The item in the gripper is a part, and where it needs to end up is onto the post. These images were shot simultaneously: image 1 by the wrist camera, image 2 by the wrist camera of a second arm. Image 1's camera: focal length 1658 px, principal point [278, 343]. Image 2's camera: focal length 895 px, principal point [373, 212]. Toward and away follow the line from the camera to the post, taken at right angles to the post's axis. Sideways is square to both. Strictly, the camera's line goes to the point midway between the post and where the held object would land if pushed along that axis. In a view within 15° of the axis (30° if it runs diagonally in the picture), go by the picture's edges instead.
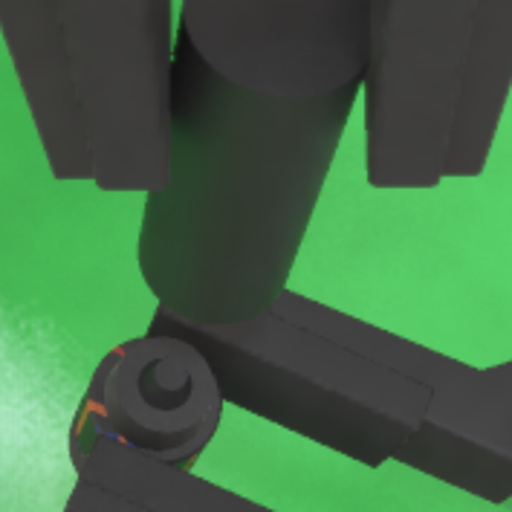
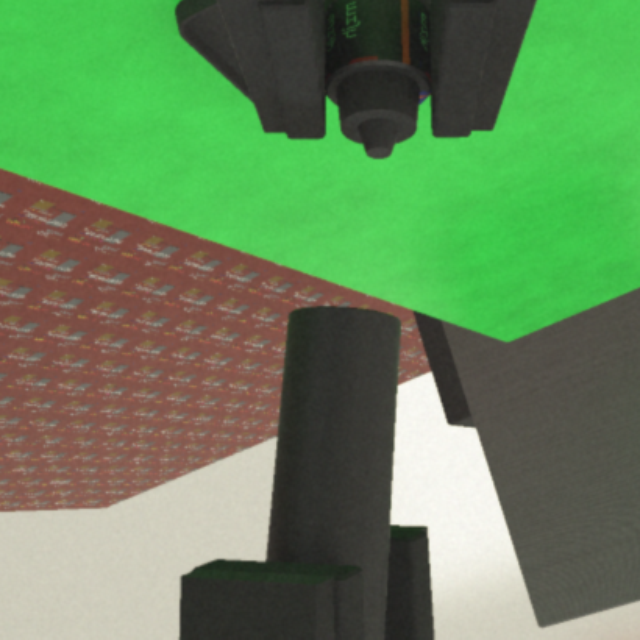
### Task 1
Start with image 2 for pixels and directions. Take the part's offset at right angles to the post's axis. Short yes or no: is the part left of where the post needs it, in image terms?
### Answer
Yes
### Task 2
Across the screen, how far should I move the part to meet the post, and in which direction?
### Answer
5.9 mm to the right
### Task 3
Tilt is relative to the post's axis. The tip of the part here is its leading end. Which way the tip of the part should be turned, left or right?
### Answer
It should be turned to the left.
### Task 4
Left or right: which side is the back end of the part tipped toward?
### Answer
Left
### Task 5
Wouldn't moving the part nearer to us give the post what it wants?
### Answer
Yes
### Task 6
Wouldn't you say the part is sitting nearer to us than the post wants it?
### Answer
No
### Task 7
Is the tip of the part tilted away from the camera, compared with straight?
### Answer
No
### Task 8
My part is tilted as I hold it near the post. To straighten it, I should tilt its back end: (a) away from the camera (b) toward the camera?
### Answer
b
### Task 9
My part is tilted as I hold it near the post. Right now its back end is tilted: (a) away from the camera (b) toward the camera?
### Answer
a
